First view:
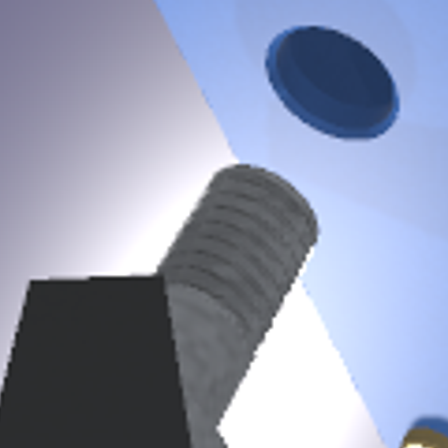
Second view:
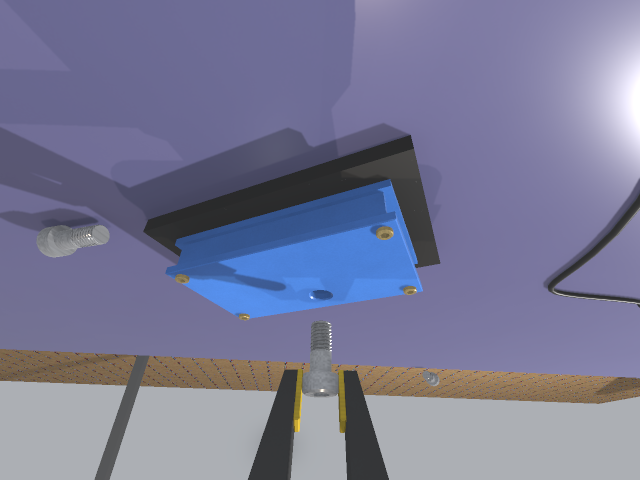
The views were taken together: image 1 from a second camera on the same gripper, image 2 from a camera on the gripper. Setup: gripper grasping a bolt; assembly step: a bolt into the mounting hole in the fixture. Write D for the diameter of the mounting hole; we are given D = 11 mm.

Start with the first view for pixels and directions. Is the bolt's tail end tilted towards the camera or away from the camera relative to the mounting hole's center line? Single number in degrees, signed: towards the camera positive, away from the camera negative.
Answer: 0

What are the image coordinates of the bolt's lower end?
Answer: [264, 209]

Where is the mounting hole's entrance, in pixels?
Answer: [331, 83]

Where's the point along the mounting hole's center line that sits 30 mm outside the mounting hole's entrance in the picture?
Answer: [181, 343]

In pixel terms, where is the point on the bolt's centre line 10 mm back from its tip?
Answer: [212, 300]

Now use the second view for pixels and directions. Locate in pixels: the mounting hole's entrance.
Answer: [320, 295]

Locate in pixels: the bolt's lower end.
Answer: [321, 324]

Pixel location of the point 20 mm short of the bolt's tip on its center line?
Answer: [320, 368]

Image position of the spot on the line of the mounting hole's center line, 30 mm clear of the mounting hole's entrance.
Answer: [319, 356]

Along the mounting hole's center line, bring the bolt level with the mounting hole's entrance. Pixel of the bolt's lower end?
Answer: [321, 295]

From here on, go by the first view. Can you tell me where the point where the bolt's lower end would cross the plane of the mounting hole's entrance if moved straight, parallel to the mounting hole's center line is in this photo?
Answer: [334, 88]

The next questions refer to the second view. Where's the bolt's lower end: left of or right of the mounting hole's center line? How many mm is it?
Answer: right, 0.4 mm

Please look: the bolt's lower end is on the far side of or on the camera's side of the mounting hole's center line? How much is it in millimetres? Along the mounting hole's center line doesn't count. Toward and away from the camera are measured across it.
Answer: camera's side, 0.2 mm
